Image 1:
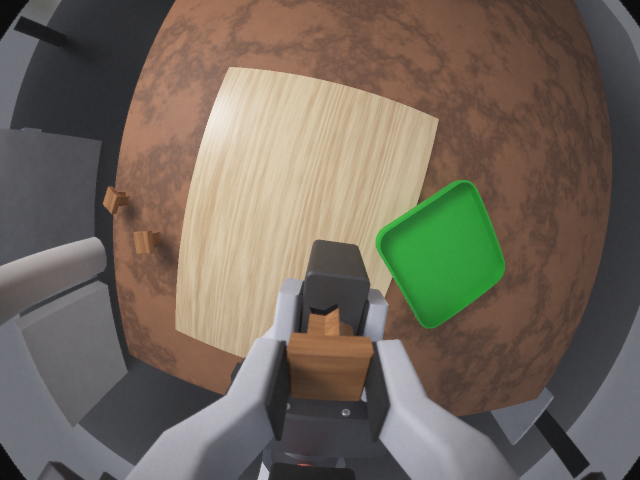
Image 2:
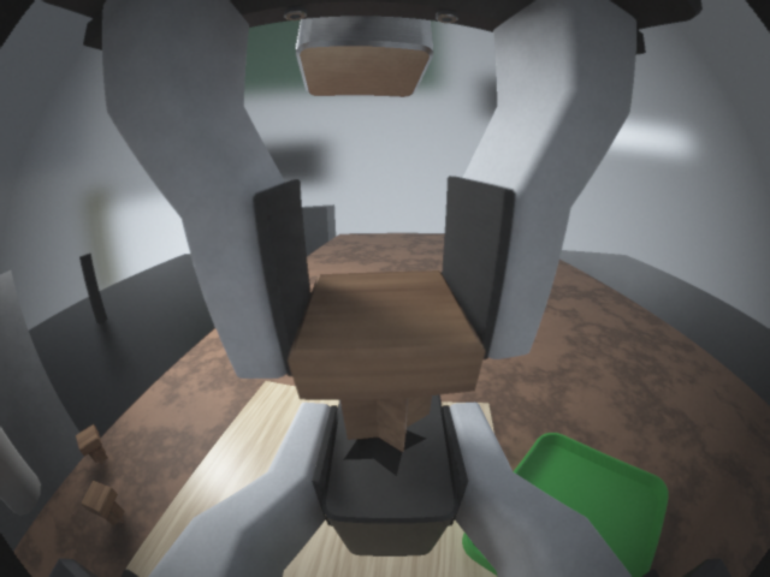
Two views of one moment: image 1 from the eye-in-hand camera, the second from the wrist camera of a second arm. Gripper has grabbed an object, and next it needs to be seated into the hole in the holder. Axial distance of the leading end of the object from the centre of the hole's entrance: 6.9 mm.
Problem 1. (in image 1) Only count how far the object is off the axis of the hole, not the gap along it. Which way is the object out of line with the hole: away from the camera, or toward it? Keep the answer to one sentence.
It is out of line toward the camera.

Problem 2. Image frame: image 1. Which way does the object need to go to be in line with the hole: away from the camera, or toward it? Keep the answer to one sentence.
It needs to go away from the camera.

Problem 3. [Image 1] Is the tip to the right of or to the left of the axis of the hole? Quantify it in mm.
1.0 mm right

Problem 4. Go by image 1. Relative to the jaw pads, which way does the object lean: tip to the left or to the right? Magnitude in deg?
0 degrees

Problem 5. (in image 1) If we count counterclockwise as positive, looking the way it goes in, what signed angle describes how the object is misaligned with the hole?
4°

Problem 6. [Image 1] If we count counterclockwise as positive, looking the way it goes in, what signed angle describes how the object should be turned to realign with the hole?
-4°
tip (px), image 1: (328, 326)
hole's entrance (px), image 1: (326, 320)
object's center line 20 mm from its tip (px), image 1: (328, 357)
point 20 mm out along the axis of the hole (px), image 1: (325, 348)
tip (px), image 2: (384, 417)
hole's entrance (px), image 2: (382, 439)
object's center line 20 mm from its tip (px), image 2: (383, 355)
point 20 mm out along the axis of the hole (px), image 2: (380, 386)
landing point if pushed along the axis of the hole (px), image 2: (385, 432)
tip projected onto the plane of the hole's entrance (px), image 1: (329, 317)

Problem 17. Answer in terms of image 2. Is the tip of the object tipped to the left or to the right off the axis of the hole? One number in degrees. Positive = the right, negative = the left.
0
